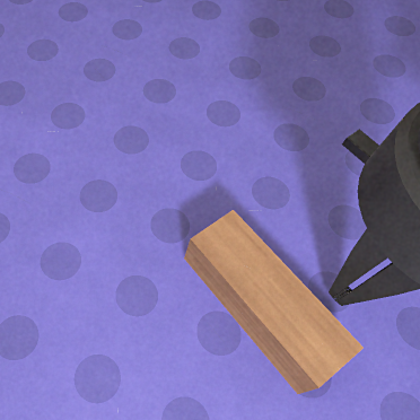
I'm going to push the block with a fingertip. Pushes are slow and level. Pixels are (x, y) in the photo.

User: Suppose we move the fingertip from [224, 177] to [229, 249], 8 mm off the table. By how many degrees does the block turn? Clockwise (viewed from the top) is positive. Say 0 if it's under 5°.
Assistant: -11
